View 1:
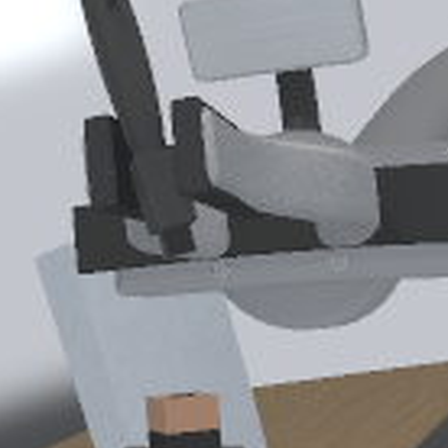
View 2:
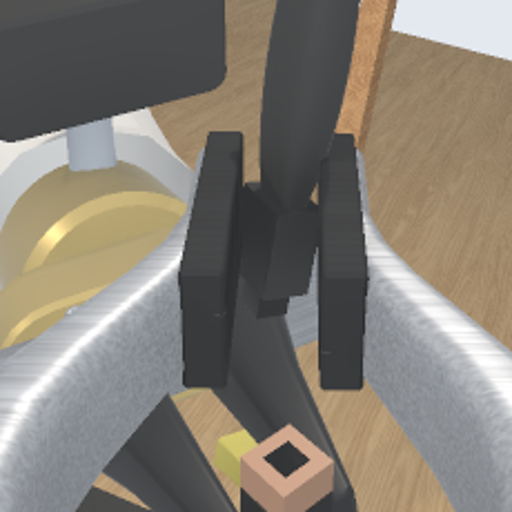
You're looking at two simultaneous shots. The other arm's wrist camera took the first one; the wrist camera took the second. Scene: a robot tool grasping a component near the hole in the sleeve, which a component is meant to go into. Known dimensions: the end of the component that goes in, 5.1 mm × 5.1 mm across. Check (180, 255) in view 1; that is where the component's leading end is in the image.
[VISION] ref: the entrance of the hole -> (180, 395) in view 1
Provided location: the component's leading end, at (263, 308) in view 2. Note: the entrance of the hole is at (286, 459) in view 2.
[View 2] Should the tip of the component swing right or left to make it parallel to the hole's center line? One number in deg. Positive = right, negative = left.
8.9
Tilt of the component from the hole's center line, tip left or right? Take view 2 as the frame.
Left
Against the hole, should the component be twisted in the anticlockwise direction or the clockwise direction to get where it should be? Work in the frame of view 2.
anticlockwise
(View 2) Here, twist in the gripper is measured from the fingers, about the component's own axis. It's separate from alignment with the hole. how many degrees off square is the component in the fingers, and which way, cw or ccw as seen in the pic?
29.5° ccw
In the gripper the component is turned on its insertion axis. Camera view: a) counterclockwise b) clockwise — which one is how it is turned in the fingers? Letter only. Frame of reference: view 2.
a
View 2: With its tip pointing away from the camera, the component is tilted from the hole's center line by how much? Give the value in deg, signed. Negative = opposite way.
-6.8
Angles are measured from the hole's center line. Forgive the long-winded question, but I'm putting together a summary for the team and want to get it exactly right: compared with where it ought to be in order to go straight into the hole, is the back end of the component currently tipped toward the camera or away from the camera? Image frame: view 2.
Away
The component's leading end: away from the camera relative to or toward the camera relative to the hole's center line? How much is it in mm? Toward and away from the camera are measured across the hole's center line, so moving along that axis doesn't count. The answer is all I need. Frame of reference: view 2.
Away, 4.6 mm
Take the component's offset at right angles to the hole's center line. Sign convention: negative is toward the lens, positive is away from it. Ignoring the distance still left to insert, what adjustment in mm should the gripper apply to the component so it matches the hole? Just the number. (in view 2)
-4.6
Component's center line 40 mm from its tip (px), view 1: (117, 45)
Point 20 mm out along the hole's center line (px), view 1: (172, 286)
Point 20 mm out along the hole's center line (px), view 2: (288, 355)
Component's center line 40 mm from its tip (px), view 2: (309, 52)
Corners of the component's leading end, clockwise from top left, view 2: (241, 301), (270, 297), (286, 315), (256, 319)
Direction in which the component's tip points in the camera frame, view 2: [-0.17, 0.95, 0.27]
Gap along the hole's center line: 25.0 mm
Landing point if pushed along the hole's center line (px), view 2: (263, 436)
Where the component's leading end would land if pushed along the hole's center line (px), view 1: (191, 397)
